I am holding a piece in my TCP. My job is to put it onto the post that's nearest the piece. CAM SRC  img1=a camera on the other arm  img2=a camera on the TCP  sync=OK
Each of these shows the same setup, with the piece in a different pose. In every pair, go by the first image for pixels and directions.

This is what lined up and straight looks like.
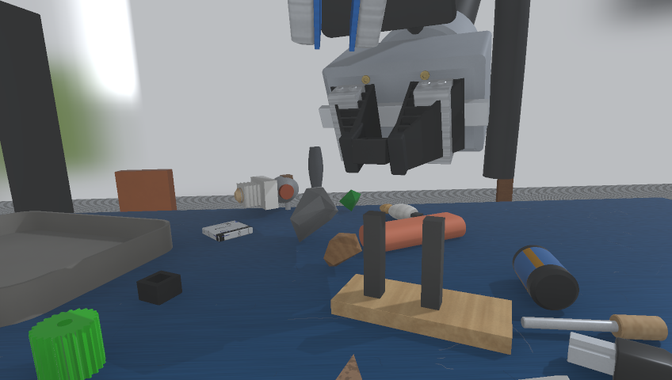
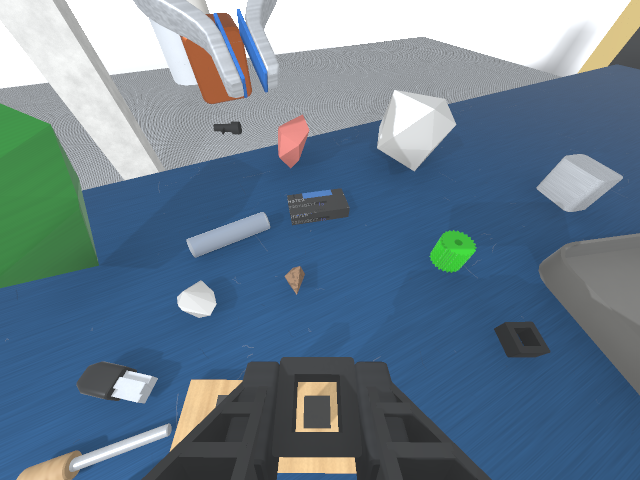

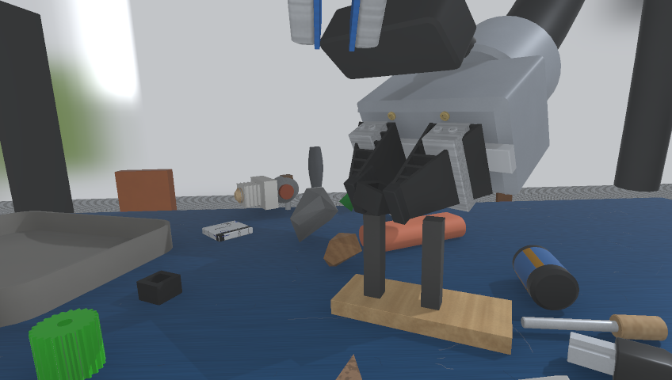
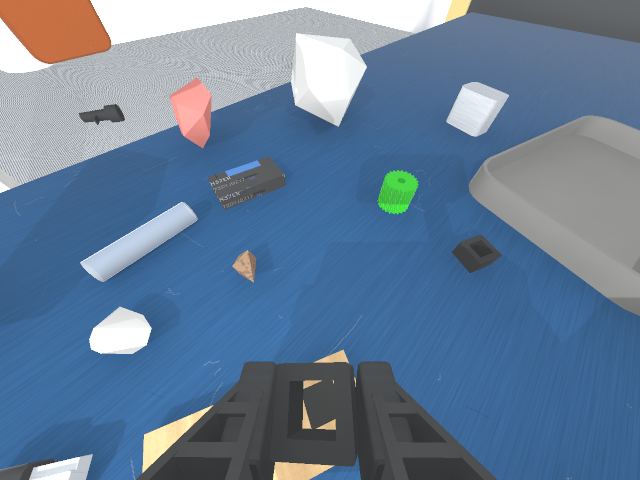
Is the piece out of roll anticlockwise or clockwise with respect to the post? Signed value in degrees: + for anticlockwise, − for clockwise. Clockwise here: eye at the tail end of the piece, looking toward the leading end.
-21

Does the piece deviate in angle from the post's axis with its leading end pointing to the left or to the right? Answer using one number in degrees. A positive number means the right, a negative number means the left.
-14

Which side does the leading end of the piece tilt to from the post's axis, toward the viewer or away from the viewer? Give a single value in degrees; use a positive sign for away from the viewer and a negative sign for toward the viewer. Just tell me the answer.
5

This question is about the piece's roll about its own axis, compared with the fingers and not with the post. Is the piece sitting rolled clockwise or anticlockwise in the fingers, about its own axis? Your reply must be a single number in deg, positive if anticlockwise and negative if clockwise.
1

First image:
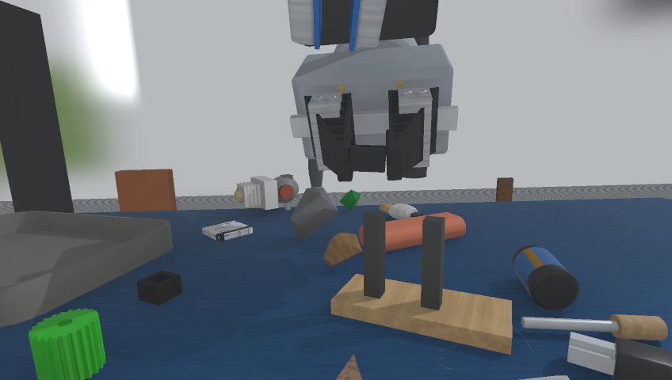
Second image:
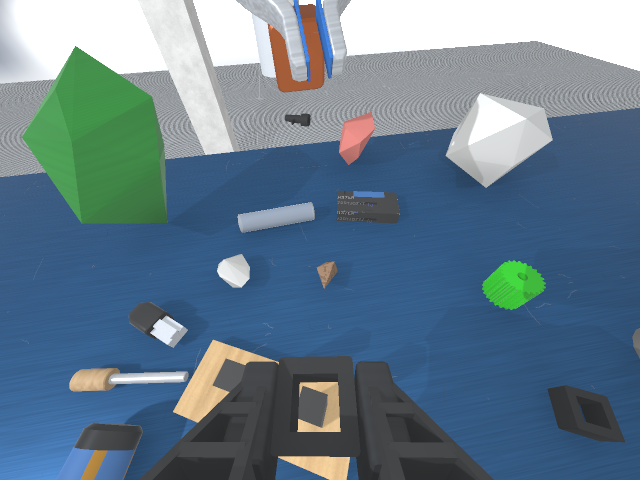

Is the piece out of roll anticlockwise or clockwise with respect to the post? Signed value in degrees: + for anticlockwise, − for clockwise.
17

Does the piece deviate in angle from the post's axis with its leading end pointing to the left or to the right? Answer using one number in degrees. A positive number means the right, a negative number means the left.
-2

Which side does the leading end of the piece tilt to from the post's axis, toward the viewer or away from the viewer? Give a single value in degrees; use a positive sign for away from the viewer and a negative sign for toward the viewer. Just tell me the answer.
1

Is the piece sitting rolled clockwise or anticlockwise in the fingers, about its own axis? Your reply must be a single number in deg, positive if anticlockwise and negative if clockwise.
0

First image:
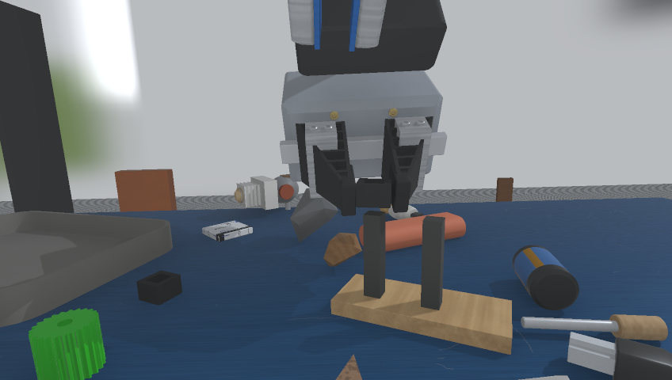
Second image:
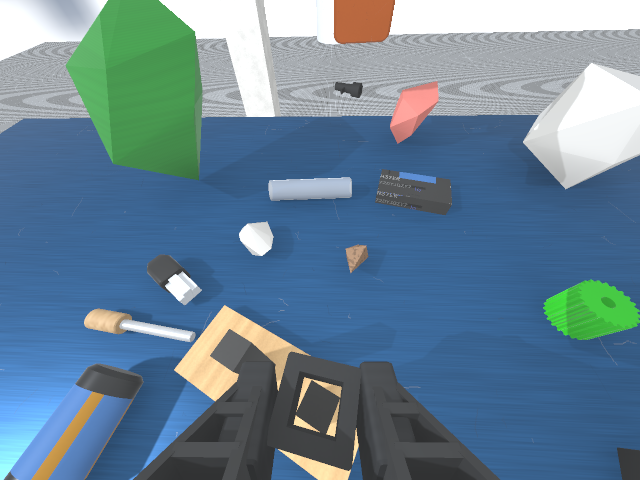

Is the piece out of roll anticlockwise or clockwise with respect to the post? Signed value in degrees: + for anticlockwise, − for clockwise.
15

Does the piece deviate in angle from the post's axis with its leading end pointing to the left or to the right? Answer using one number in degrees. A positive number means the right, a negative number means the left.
-1

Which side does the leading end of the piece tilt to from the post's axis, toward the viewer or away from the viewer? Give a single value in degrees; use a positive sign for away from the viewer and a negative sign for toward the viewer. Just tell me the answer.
0

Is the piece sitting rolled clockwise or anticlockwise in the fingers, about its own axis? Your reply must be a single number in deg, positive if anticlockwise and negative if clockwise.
-13
